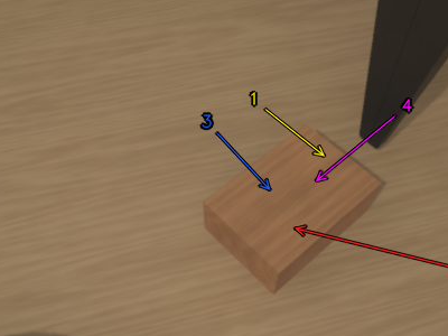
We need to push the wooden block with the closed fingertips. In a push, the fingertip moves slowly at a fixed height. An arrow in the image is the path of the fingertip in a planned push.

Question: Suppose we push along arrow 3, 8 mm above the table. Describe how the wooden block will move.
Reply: It slides along with almost no turn.
